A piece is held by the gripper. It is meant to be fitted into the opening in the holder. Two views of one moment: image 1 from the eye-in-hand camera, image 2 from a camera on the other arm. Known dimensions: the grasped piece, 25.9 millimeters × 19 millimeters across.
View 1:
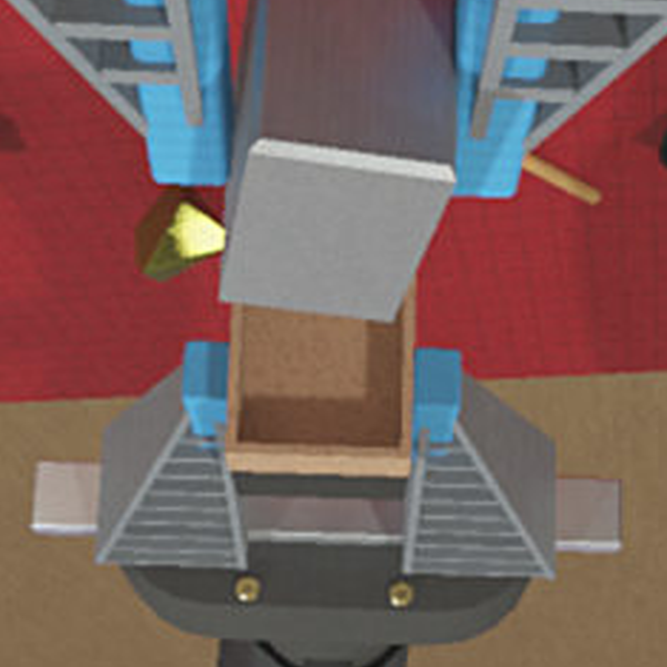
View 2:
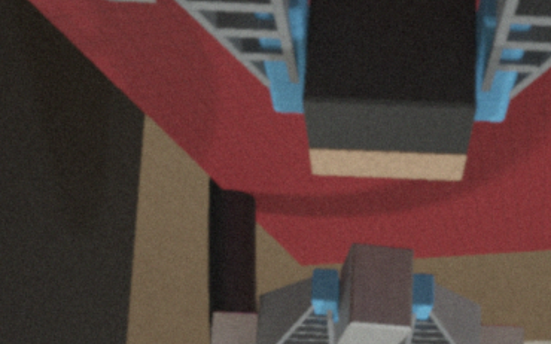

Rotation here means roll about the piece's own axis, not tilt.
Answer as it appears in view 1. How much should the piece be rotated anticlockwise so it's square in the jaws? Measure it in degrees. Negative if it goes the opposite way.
0

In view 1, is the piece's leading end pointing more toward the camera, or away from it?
Away
